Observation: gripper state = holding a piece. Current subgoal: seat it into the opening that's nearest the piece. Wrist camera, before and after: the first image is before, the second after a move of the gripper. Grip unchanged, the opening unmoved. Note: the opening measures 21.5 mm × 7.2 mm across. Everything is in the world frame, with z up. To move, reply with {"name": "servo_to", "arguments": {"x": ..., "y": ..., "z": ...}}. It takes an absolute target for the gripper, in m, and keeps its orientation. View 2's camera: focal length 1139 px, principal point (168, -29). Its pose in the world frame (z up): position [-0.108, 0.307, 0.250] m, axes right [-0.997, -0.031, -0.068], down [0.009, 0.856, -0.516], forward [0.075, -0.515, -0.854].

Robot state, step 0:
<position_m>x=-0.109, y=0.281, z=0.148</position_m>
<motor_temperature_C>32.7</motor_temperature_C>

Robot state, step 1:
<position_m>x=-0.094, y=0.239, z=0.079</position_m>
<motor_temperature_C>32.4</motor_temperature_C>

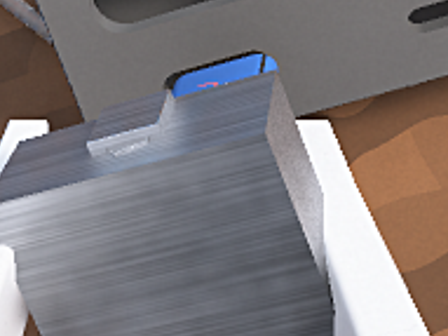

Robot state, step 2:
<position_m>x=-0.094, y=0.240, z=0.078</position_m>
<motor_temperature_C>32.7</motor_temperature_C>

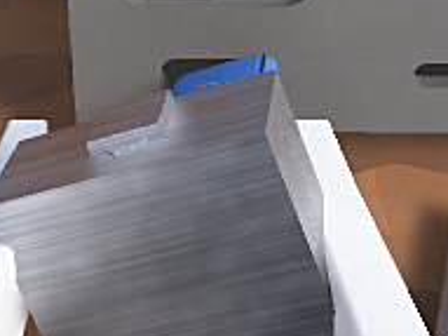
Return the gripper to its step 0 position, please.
{"name": "servo_to", "arguments": {"x": -0.109, "y": 0.281, "z": 0.148}}
